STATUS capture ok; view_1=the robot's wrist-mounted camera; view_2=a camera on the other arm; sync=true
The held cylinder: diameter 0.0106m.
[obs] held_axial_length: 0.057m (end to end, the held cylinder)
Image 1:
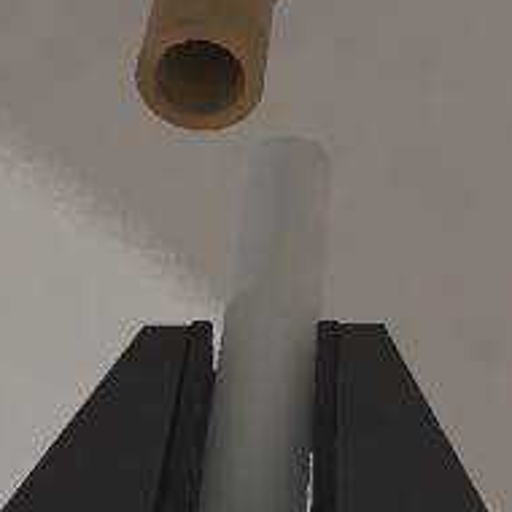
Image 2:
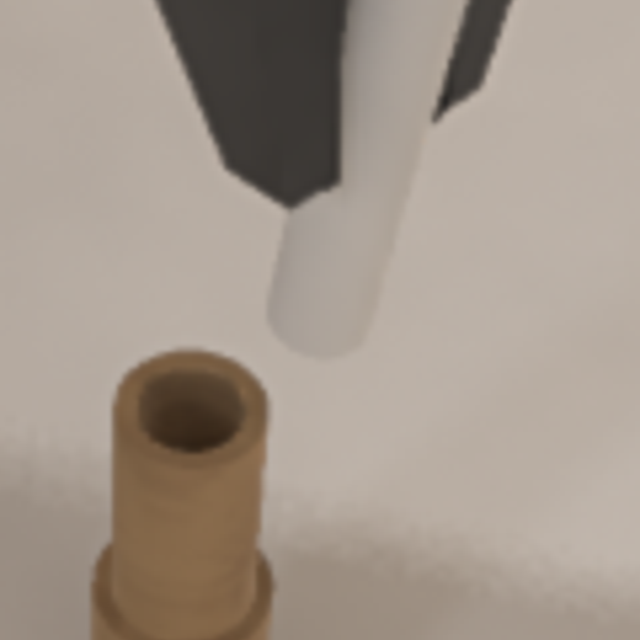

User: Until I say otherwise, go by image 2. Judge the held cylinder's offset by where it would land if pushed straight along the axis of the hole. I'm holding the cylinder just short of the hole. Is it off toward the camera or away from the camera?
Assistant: It's off away from the camera.

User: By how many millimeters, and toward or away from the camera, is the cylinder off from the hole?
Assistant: 4.8 mm away from the camera.

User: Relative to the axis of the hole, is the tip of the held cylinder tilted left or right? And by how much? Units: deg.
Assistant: left, 5.0°

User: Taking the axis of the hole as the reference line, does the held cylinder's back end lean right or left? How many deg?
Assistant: right, 5.0°

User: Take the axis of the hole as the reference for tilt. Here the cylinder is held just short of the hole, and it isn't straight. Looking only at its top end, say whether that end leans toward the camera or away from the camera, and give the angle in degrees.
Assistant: Toward the camera, 7.0°

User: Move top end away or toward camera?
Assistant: away
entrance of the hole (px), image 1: (199, 79)
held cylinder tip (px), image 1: (291, 160)
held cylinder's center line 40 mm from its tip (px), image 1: (258, 450)
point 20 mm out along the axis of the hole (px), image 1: (180, 181)
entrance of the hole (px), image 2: (191, 407)
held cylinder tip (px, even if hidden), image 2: (317, 321)
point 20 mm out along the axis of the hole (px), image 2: (197, 269)
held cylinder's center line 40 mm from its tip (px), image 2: (386, 57)
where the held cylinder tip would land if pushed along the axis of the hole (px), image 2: (311, 380)
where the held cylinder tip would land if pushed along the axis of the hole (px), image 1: (295, 116)
